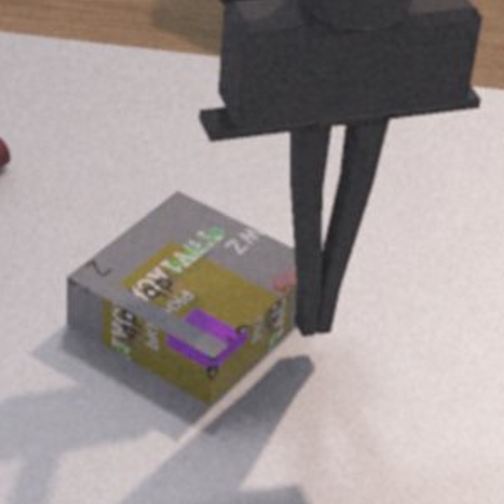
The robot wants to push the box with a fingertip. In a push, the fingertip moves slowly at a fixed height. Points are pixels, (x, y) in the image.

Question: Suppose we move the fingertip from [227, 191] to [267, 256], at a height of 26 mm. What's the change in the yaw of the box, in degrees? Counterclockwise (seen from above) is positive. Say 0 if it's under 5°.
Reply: -20
